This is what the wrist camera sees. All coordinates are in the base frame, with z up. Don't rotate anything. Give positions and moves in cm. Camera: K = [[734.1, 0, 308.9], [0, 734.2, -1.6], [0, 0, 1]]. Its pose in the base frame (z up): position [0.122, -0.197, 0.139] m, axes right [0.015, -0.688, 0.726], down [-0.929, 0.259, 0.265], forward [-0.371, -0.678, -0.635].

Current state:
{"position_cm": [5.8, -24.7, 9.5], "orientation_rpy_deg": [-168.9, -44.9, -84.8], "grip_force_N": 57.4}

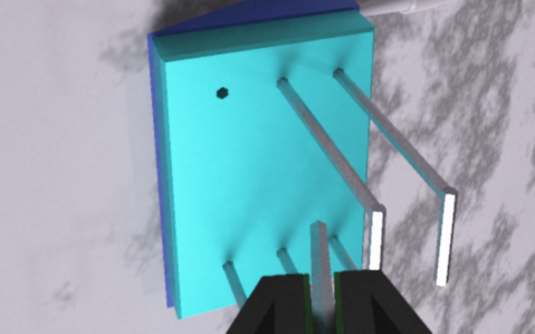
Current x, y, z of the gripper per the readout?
[5.8, -24.7, 9.5]
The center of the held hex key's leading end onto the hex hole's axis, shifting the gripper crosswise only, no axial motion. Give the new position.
[4.9, -24.8, 9.5]
